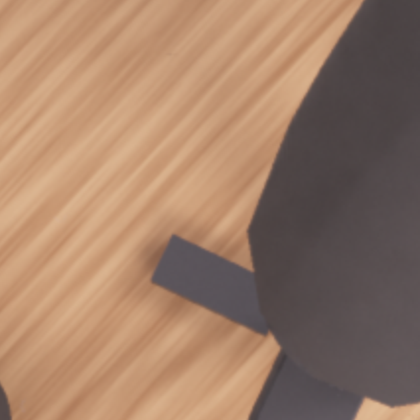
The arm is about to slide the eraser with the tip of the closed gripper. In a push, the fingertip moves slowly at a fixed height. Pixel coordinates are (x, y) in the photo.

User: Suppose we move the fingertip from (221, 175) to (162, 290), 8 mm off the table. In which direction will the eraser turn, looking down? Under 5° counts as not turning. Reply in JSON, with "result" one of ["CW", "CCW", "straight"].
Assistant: {"result": "CCW"}
